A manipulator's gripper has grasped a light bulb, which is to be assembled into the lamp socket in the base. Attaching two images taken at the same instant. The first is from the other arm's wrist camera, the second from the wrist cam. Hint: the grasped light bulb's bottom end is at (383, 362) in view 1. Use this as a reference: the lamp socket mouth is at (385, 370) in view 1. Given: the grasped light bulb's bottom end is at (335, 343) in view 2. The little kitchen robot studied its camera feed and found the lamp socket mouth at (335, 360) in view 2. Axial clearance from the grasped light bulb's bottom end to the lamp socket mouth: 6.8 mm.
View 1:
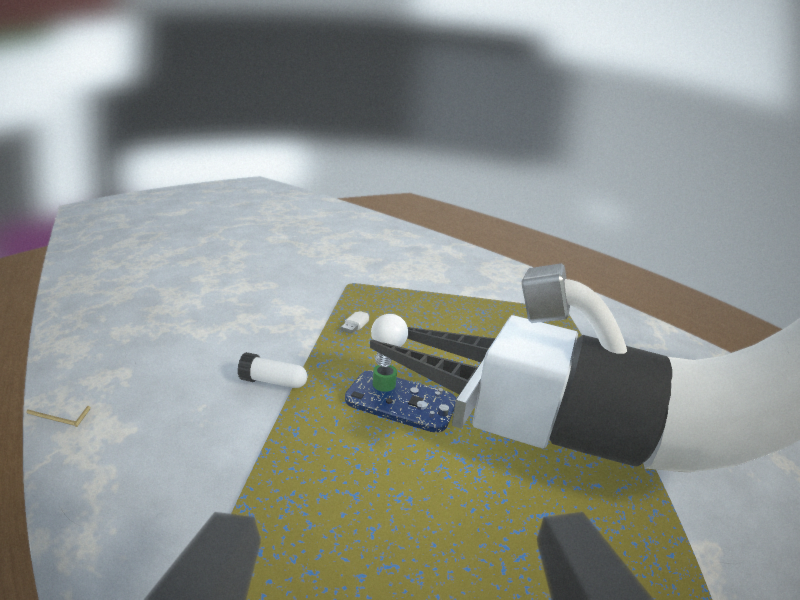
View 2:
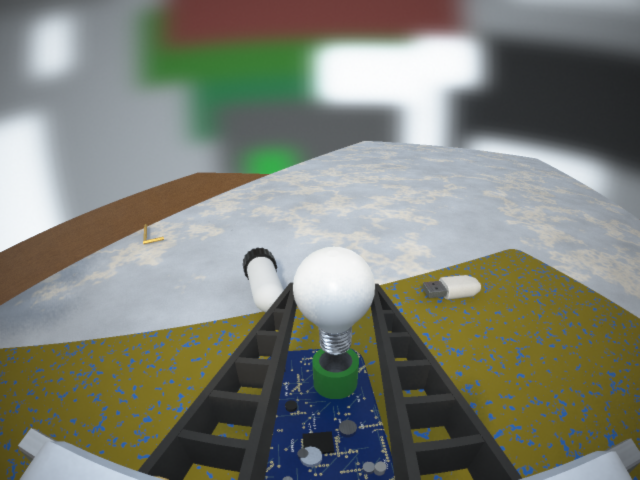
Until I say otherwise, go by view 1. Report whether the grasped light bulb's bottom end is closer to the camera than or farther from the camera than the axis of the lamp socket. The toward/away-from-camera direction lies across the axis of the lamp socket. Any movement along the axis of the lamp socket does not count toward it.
Farther

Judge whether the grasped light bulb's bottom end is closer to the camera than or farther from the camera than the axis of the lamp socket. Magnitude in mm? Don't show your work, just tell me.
Farther, 1.0 mm

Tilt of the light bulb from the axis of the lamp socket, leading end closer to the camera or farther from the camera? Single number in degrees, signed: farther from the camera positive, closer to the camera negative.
4.7
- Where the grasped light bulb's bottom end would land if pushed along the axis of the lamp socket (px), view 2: (335, 356)
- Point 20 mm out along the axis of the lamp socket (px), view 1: (387, 347)
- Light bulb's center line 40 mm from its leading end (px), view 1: (392, 317)

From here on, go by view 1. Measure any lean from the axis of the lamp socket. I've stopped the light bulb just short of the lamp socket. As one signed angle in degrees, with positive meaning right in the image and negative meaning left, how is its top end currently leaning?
5.8°

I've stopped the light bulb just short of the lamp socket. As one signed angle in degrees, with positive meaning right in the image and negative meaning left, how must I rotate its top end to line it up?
-5.8°
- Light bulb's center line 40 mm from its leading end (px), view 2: (332, 253)
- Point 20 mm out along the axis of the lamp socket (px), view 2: (336, 319)
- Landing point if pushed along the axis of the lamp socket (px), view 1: (382, 369)
